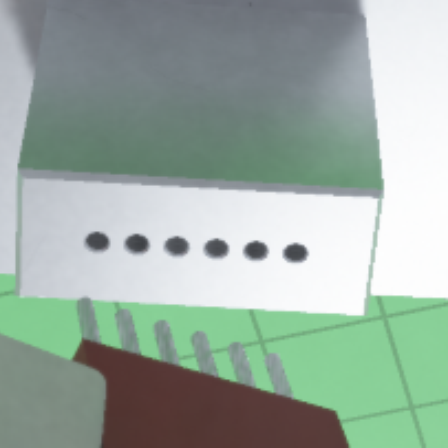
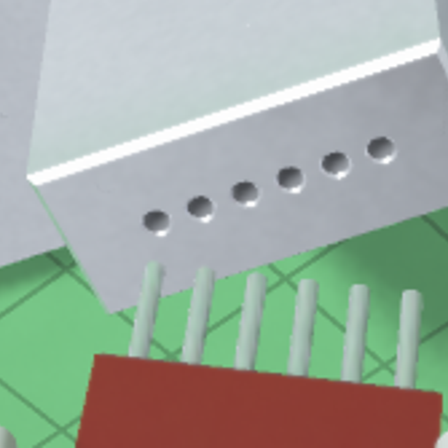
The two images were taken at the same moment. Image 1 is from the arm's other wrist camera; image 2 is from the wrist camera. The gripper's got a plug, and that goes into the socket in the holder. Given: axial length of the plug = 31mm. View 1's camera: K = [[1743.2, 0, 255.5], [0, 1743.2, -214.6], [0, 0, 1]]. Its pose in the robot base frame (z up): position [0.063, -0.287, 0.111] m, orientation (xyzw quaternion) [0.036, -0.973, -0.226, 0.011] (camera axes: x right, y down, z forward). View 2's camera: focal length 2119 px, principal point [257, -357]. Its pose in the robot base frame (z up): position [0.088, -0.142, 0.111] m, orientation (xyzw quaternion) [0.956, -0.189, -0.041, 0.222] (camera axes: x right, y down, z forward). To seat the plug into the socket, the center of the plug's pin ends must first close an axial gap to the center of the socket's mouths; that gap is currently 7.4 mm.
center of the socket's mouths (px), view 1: [196, 247]
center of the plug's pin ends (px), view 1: [180, 332]
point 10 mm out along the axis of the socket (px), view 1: [192, 363]
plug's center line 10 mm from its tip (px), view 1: [211, 443]
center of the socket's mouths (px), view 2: [267, 187]
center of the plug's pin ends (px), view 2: [283, 281]
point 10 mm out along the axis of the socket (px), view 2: [269, 326]
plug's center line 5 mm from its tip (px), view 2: [270, 371]
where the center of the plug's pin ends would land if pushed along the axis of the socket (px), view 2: [281, 181]
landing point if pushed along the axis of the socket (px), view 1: [184, 248]
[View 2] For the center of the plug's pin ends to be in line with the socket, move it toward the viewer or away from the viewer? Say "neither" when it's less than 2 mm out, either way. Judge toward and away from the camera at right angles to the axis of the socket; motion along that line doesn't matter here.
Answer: neither
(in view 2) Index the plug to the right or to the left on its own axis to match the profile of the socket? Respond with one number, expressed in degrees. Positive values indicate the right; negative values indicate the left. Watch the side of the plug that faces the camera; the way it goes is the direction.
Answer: -23
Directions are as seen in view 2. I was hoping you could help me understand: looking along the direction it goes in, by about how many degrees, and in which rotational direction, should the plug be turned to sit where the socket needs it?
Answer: 23° counterclockwise
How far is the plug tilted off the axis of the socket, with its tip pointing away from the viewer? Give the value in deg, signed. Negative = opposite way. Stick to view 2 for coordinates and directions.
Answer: -11
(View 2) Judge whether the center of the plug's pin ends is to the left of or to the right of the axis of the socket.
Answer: right
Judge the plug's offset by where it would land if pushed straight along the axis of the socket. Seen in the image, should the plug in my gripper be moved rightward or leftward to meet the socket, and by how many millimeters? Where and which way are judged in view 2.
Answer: Leftward, 0.7 mm
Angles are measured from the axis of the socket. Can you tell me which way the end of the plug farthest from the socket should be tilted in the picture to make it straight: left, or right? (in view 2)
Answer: Right
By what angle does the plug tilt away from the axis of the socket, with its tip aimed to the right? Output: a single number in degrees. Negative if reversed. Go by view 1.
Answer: -12
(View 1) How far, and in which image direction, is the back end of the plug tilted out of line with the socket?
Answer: 12° to the right
